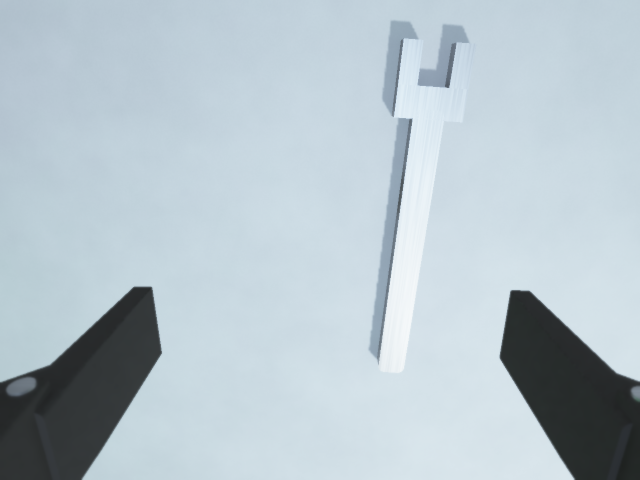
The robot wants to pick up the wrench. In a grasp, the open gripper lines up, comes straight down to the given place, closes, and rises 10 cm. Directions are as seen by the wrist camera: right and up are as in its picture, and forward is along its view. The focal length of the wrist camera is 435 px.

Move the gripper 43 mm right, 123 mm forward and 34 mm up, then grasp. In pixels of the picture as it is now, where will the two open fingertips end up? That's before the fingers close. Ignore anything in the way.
(311, 222) and (489, 224)

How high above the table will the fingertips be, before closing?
5 mm

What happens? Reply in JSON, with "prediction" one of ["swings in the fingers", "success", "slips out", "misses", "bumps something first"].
{"prediction": "success"}
